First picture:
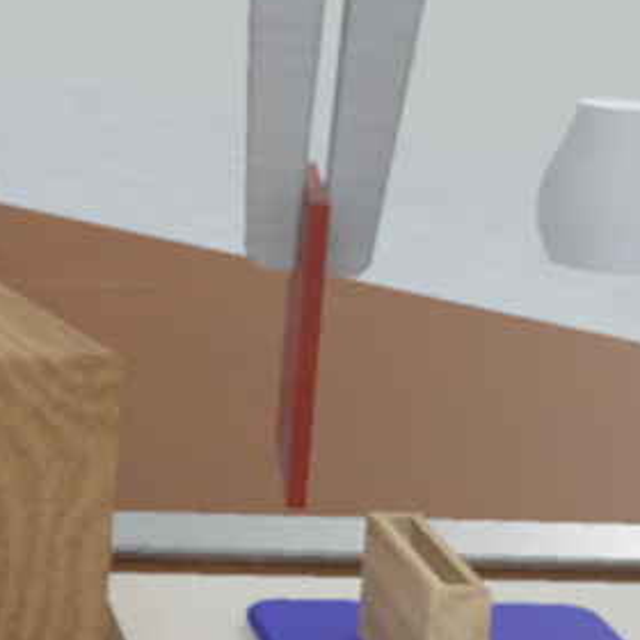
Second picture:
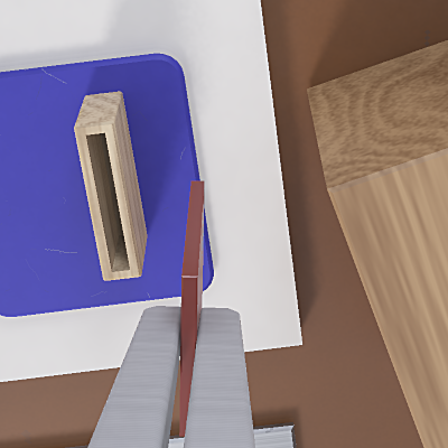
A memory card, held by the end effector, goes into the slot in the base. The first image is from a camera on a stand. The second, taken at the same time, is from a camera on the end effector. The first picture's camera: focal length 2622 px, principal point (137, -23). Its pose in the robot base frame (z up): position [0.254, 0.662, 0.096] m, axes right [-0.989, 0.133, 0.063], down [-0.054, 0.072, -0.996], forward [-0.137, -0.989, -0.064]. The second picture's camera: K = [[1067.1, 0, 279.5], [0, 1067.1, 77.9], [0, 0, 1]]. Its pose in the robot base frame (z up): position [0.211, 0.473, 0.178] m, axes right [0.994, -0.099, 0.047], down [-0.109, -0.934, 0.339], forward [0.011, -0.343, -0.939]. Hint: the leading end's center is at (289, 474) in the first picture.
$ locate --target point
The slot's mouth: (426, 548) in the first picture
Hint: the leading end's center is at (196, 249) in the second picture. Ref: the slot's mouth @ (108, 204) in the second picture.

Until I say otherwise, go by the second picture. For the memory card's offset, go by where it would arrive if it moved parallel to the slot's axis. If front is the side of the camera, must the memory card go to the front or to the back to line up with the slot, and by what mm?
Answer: To the front, 3 mm.
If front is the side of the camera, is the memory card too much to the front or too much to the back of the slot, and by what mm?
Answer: Too much to the back, 3 mm.
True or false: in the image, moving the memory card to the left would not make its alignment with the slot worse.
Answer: True
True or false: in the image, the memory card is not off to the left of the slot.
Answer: True
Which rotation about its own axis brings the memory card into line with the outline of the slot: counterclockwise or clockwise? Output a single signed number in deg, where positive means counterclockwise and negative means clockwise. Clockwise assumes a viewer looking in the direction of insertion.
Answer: 9
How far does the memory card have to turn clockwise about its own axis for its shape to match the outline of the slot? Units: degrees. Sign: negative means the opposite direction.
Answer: -9
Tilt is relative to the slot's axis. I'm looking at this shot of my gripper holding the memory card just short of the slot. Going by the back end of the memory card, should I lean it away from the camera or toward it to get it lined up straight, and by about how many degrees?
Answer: Away from the camera, 3°
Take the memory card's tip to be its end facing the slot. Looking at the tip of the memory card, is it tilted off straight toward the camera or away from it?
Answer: Away
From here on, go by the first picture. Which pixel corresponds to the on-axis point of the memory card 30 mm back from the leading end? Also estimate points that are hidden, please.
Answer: (312, 199)
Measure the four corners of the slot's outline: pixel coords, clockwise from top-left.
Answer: (384, 515), (411, 516), (473, 585), (443, 584)
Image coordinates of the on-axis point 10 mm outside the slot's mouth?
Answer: (433, 455)
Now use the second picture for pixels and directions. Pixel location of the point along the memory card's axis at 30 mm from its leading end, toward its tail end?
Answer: (189, 350)
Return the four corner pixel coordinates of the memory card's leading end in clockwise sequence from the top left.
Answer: (191, 180), (204, 180), (202, 316), (189, 316)
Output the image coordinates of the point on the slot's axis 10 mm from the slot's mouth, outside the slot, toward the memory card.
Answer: (101, 233)
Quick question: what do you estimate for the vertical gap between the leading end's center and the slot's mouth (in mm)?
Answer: 6 mm
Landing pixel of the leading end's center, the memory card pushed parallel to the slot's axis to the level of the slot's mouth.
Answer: (197, 232)
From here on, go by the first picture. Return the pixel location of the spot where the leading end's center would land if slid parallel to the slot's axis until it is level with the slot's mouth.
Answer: (286, 527)
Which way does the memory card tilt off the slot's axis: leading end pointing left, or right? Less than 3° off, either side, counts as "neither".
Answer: neither
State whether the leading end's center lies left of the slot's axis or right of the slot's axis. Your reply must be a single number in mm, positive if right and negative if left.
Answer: -15
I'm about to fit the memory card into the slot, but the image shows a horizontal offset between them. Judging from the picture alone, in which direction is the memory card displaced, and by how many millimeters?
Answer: Left, 15 mm.
